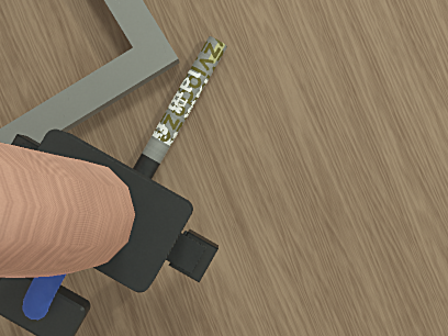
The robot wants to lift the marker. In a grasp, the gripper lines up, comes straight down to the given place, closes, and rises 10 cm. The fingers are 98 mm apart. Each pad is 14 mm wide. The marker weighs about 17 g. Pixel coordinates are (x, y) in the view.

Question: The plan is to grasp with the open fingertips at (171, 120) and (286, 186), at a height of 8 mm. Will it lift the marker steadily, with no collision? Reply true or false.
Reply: false
